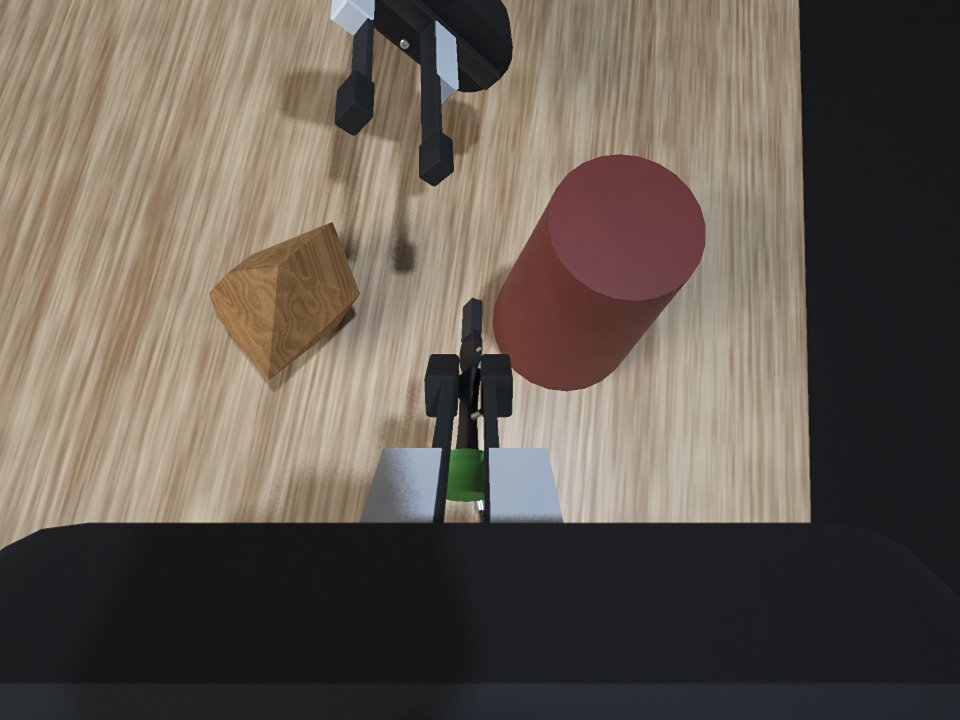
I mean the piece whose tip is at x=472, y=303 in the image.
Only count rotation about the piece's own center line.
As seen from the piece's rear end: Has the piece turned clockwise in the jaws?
Yes
